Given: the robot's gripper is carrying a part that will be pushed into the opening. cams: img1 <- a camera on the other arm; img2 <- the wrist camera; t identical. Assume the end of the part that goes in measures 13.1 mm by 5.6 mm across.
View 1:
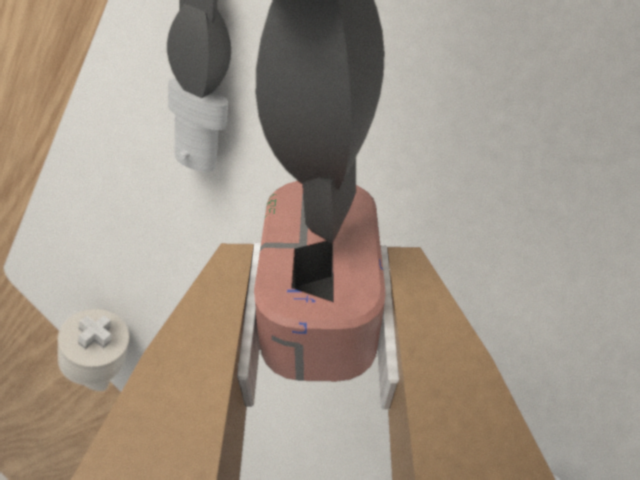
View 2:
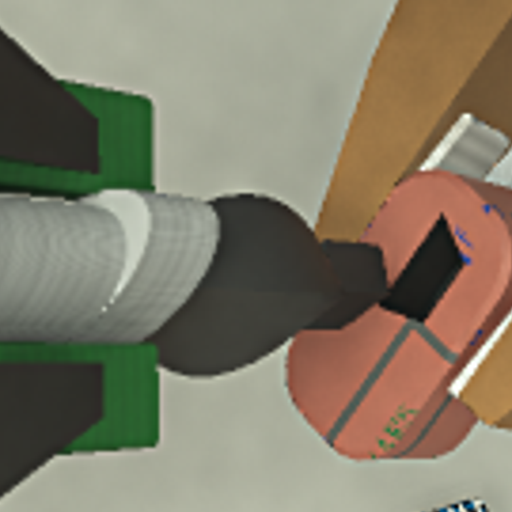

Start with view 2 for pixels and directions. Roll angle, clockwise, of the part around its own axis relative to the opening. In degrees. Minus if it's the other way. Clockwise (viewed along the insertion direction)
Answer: +19
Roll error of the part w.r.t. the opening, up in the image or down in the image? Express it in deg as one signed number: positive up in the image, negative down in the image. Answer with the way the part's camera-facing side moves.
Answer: -19
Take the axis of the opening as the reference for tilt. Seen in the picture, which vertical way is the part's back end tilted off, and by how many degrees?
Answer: Down, 3°
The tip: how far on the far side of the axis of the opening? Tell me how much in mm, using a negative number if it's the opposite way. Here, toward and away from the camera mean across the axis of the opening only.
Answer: +5.2
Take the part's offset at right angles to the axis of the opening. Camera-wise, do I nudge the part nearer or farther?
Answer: nearer
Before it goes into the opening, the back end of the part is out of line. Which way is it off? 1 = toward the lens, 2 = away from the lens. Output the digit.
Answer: 1
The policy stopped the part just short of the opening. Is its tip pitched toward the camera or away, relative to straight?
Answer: Its tip is pitched away from the camera.
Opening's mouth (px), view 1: (313, 268)
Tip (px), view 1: (330, 222)
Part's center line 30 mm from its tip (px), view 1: (322, 48)
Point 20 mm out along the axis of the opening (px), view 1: (313, 171)
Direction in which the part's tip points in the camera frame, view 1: [0.04, 0.75, 0.66]
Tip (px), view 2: (362, 293)
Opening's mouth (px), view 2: (426, 276)
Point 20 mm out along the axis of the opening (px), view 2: (326, 261)
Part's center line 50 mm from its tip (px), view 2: (57, 277)
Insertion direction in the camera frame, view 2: [0.46, 0.04, 0.89]
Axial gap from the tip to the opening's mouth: 5.7 mm
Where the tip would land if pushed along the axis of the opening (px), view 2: (390, 297)
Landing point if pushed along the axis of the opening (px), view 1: (329, 246)
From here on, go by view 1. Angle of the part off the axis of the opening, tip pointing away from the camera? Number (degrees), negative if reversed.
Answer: -1
